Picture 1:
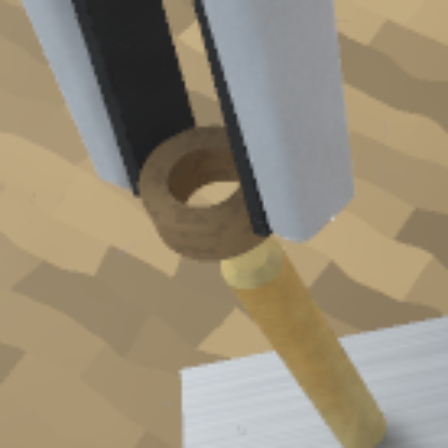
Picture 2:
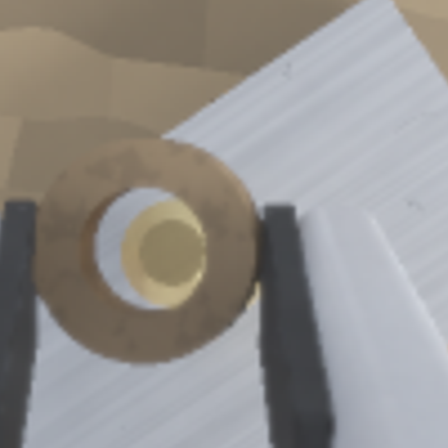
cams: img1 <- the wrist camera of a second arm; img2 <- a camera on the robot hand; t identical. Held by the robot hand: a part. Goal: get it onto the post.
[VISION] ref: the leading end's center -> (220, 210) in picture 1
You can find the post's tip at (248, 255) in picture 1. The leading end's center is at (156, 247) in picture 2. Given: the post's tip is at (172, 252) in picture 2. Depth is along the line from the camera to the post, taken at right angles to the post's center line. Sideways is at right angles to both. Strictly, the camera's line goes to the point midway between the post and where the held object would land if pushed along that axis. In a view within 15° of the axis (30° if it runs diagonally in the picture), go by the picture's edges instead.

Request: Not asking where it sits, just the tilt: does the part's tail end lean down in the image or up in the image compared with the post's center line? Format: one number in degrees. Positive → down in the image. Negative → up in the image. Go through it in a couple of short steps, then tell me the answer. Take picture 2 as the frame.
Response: Leading end at (156, 247)
10 mm back along its center line: (135, 253)
If it were straight, that would be at (142, 241)
The difference has a component of 12.0 px down in the image
At about 14.07 px/mm, that's 12.0 / 14.07 = 0.9 mm
Its tail end leans asin(0.9 / 10) = 5° that way, so its leading end points up in the image
Answer: +5
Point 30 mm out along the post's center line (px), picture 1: (165, 128)
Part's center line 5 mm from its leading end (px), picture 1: (209, 187)
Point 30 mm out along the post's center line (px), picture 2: (130, 234)
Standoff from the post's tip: 11.6 mm
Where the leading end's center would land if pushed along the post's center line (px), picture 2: (171, 253)
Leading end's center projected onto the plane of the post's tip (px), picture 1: (249, 255)
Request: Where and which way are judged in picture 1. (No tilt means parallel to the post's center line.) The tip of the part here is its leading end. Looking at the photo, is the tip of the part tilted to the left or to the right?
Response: To the left.
